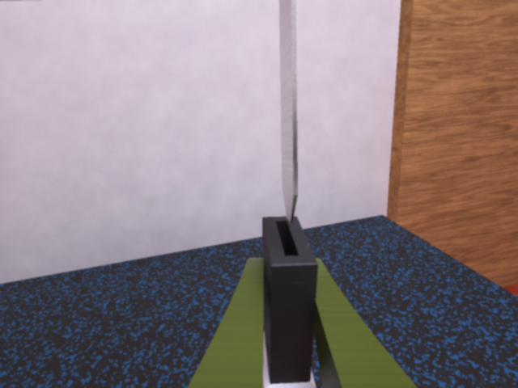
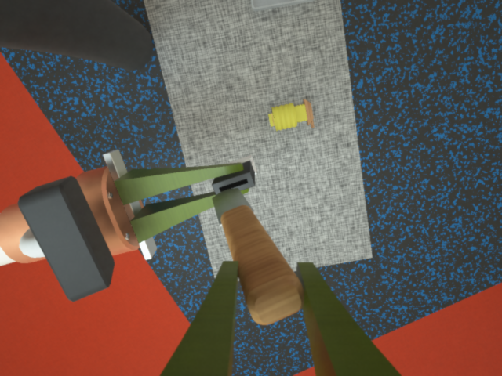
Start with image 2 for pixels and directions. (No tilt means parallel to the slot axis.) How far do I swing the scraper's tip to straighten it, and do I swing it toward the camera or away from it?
6.9°, toward the camera
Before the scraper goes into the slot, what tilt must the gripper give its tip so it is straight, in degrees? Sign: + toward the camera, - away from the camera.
+6.9°
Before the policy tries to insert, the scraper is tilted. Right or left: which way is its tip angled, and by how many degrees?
Left, 9.7 degrees
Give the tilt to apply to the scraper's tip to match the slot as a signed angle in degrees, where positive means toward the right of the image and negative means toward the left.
+9.7°
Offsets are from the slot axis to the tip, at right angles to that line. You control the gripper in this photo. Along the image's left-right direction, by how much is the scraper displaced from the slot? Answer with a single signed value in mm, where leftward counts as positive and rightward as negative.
+5.7 mm
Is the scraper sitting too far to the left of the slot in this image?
Yes
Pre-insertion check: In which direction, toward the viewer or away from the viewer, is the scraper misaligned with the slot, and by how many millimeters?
Away from the viewer, 3.4 mm
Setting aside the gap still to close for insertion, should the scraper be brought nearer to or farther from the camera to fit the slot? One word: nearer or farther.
nearer
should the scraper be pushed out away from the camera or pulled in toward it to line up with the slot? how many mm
pulled in toward the camera, 3.4 mm
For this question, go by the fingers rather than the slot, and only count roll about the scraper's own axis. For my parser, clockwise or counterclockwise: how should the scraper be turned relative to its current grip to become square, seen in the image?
clockwise
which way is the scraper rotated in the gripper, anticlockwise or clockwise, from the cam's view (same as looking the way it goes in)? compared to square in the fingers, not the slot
anticlockwise
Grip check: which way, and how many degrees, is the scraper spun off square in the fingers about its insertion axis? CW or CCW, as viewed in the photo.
CCW 20.9°
